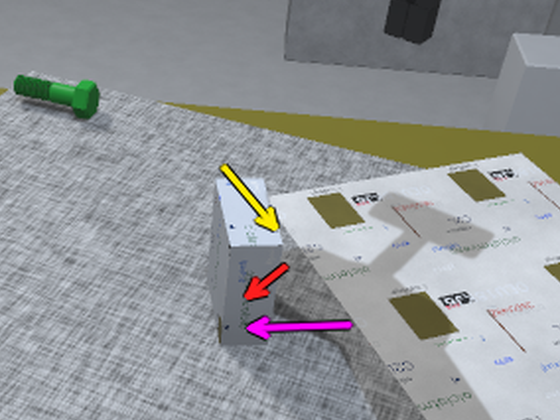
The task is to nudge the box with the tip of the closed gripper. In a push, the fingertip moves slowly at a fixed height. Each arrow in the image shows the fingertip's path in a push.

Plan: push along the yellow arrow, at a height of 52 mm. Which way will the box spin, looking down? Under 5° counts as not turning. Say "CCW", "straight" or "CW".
CW
